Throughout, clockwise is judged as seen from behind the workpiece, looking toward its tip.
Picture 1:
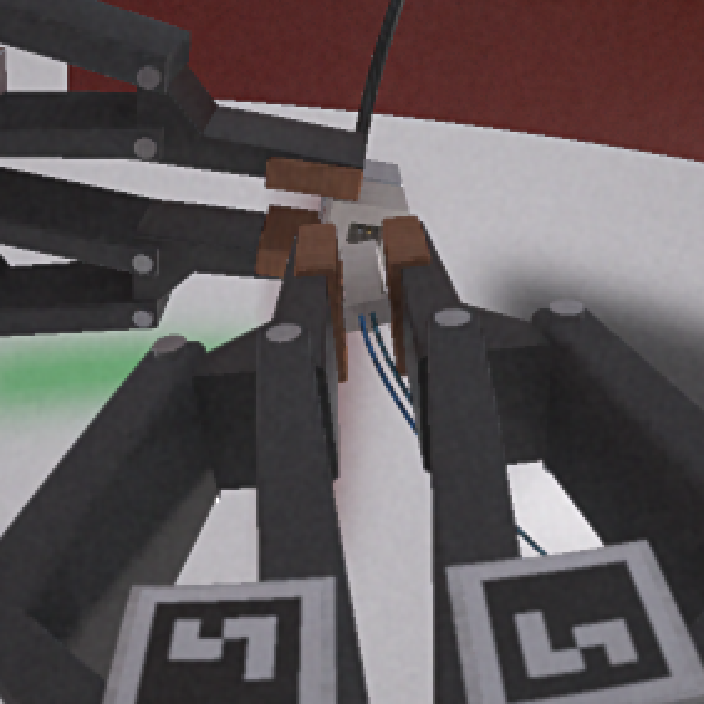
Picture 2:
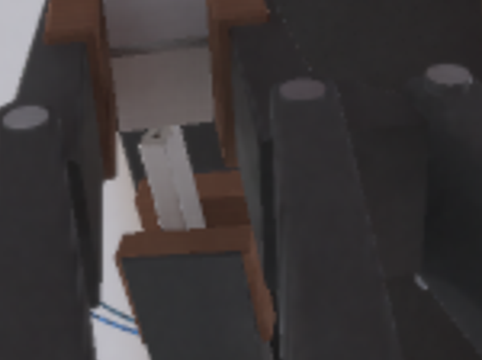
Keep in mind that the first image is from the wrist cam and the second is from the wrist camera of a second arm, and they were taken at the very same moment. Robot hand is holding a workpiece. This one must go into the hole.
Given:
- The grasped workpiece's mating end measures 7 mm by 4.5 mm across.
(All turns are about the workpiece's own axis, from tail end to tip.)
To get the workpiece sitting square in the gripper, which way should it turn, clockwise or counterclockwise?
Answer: clockwise
